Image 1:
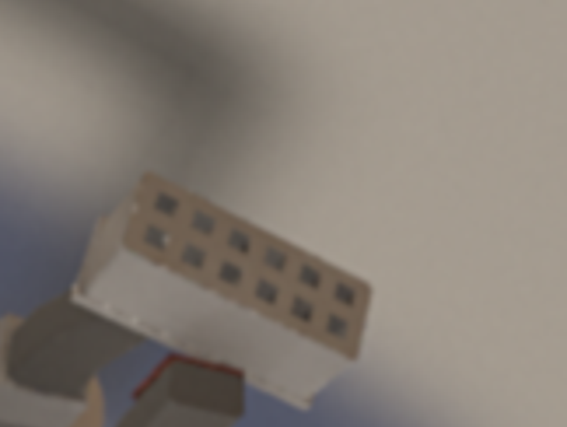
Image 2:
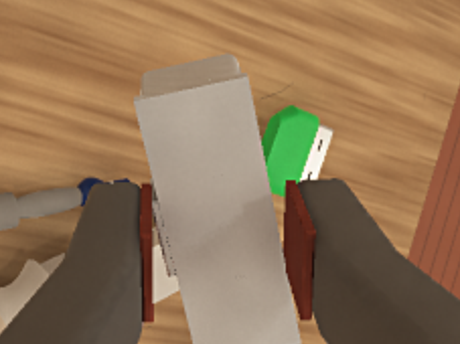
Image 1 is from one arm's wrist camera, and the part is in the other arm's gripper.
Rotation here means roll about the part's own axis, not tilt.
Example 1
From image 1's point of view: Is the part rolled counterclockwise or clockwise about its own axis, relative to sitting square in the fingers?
clockwise
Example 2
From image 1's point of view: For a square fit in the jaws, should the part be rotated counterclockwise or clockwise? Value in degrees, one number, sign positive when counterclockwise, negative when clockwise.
12
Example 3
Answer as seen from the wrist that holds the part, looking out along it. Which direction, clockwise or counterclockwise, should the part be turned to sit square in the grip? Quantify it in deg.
clockwise, 12°
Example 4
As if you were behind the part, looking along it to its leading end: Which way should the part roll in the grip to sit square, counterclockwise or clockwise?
clockwise
